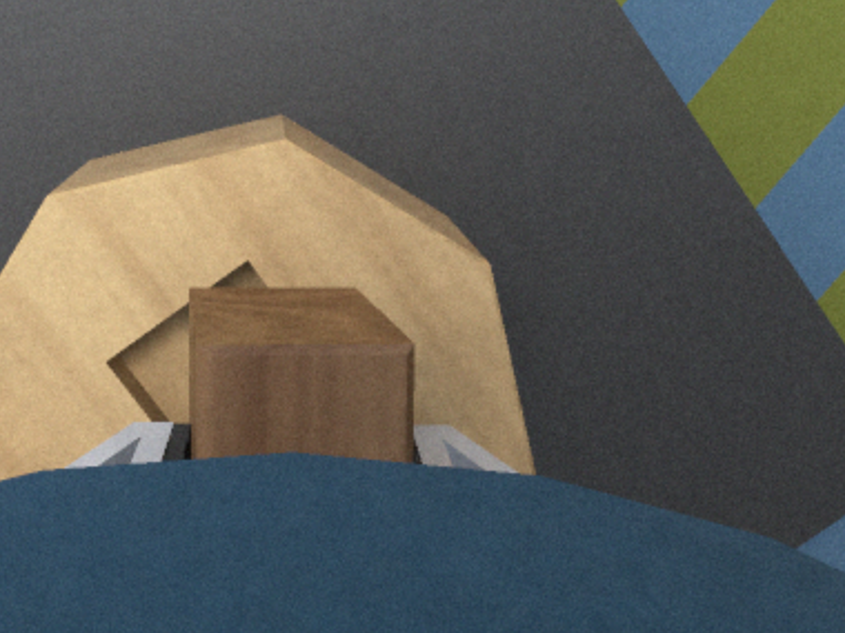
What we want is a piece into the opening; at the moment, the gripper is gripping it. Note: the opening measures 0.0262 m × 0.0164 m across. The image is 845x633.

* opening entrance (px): [260, 421]
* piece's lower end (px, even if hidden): [271, 421]
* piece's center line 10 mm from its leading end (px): [280, 447]
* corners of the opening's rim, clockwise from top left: [105, 362], [247, 259], [411, 478], [271, 576]
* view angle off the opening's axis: 17°
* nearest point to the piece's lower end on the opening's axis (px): [260, 425]
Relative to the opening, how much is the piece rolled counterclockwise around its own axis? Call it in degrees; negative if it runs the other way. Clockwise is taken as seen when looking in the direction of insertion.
-37
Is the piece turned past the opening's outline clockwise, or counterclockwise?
clockwise
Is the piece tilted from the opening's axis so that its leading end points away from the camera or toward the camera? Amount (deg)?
4° away
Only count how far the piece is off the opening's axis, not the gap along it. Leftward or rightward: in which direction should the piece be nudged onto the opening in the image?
Leftward
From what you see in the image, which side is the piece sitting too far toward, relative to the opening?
The right
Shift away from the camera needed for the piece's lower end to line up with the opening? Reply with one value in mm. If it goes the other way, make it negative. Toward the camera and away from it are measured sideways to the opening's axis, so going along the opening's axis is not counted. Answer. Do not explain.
0.4
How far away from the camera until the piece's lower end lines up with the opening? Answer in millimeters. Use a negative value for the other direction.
0.4
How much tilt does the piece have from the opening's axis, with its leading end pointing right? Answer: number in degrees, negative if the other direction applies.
-4
